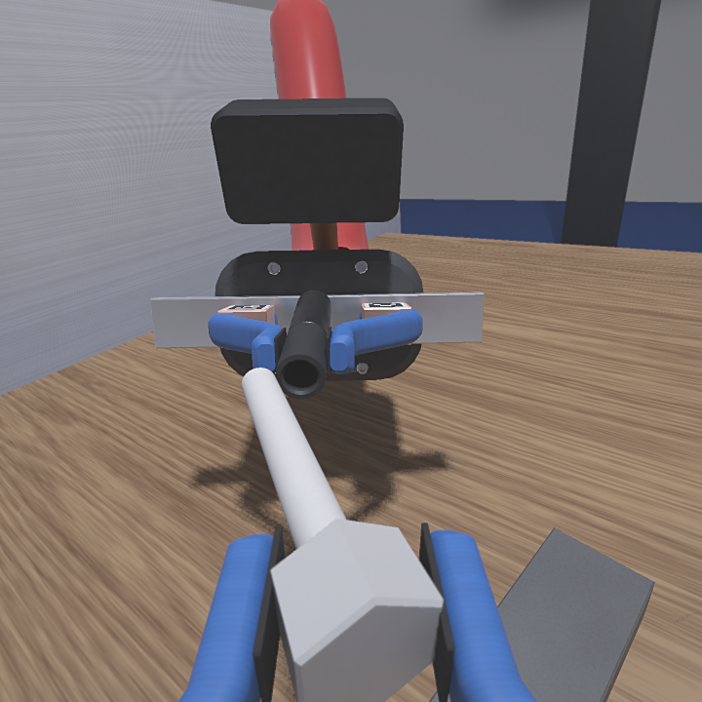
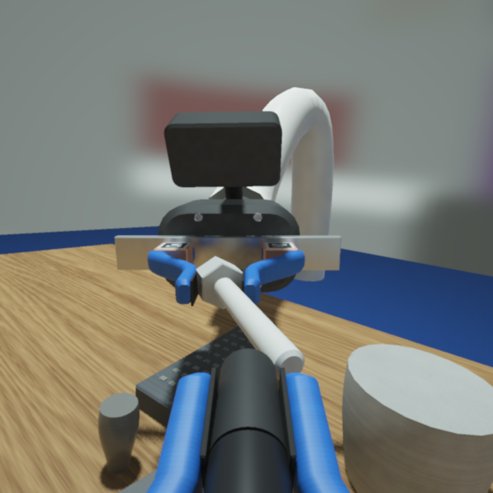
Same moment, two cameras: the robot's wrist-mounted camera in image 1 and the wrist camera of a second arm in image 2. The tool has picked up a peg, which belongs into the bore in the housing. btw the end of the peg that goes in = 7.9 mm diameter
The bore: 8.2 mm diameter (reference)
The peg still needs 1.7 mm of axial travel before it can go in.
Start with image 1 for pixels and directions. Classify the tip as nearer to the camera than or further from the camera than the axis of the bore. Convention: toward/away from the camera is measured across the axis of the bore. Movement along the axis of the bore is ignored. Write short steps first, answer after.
Image 1: tip at (258, 381), bore at (300, 377)
Image 2: tip at (291, 368), bore at (248, 373)
Let g be the gap along the axis, d the offset away from image 1's camera, and s the offset to the right in image 1
s ≈ -9.2 mm
In image 1 it looks 2.7 mm out along the axis: 0.48 g + 0.87 d + 0.08 s = 2.7
In image 2 it looks 1.1 mm out along the axis: 0.58 g - 0.77 d - 0.26 s = 1.1
Solving: g = 1.7 mm, d = 3.0 mm
So: further

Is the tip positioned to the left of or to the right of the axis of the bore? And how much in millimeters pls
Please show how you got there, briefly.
Tip at (258, 381), bore at (300, 377)
Gap along the axis ≈ 1.7 mm
Pushed straight in, it lands at (259, 377)
Its miss has a component of 39.3 px to the left
Scale that way ≈ 4.29 px/mm
Offset = 39.3 / 4.29 = 9.2 mm
So: left, 9.2 mm

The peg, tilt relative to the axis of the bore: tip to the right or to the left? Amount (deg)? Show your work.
Tip at (258, 381)
50 mm back along its center line: (326, 545)
If it were straight, that would be at (187, 569)
The difference has a component of 128.2 px to the right
At about 7.65 px/mm, that's 128.2 / 7.65 = 16.8 mm
Its rear end leans asin(16.8 / 50) = 20° that way, so its tip points to the left
So: left, 20 degrees

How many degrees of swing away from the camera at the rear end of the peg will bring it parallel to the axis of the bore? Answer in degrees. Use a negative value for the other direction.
7
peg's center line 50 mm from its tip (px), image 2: (226, 290)
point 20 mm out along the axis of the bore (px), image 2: (248, 328)
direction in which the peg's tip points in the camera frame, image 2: [0.35, 0.21, -0.91]
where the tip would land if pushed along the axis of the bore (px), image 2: (292, 372)
